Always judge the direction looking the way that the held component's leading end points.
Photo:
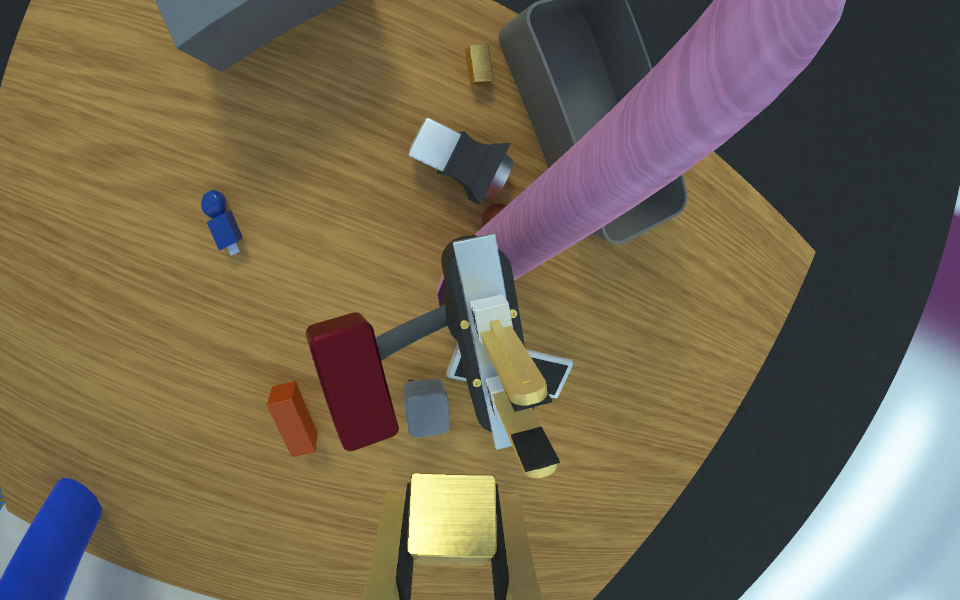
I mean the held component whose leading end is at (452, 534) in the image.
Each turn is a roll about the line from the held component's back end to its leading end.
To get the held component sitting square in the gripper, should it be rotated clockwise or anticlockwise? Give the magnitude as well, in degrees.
anticlockwise, 1°
